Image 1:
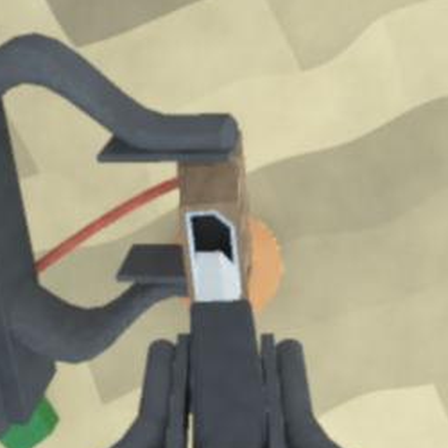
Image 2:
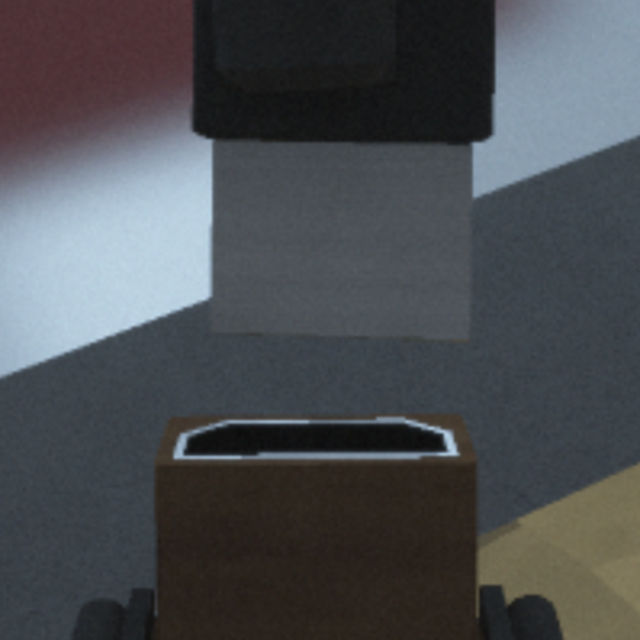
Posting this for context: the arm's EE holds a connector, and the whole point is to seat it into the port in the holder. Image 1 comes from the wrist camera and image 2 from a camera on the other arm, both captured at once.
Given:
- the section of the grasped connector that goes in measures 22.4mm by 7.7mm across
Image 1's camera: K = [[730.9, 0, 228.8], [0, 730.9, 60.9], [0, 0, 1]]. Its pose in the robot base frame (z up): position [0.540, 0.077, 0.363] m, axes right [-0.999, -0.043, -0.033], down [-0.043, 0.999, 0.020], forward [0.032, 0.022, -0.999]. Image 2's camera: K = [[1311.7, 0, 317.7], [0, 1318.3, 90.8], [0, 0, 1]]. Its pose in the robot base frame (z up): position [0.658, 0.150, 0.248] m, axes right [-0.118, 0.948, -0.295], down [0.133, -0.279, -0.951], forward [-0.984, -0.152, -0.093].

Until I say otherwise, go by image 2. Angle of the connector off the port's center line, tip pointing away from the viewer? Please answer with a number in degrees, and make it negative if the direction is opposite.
-3
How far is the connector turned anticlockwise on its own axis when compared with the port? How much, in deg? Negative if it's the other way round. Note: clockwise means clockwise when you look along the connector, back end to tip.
-5
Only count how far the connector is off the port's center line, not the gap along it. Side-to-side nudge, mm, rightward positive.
-2.4 mm
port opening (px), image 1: (214, 261)
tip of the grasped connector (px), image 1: (216, 299)
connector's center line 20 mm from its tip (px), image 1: (221, 370)
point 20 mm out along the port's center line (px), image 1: (213, 322)
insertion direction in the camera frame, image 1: [-0.01, -0.30, 0.95]
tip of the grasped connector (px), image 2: (342, 329)
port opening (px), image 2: (315, 438)
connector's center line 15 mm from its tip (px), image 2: (344, 160)
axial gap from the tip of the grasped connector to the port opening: 9.8 mm
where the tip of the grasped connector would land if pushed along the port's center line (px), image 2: (342, 437)
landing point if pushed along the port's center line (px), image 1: (216, 271)
